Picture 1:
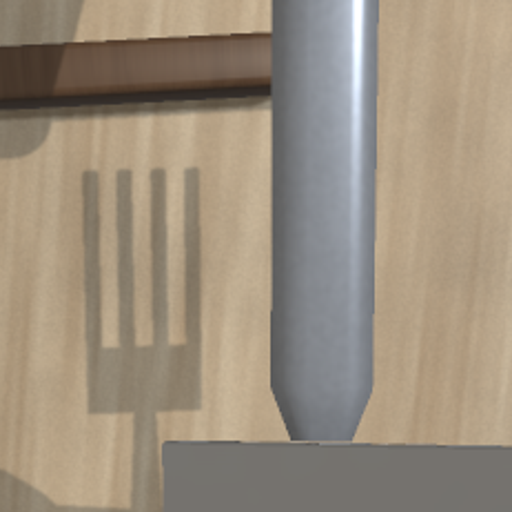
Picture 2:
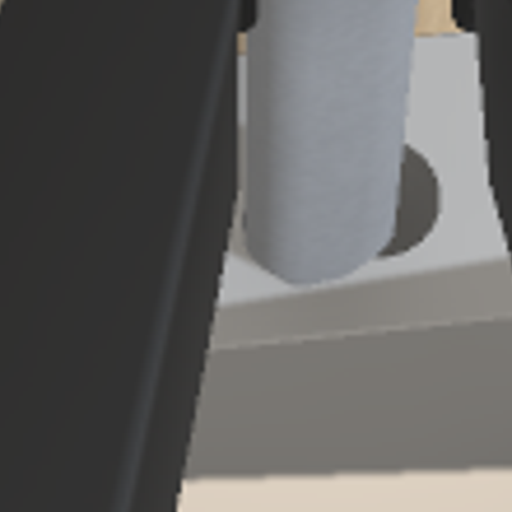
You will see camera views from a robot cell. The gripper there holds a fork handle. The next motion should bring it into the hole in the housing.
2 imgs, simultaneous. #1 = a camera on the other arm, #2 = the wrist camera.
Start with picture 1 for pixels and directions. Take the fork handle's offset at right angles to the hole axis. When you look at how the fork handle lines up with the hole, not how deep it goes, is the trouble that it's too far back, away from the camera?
No
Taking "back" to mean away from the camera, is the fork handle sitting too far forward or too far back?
too far forward
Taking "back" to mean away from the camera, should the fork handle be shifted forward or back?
back
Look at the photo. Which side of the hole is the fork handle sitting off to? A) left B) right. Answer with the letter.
A
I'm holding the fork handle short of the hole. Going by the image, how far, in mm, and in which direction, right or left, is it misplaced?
2 mm, left
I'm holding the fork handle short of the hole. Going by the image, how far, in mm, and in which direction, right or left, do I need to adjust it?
2 mm, right
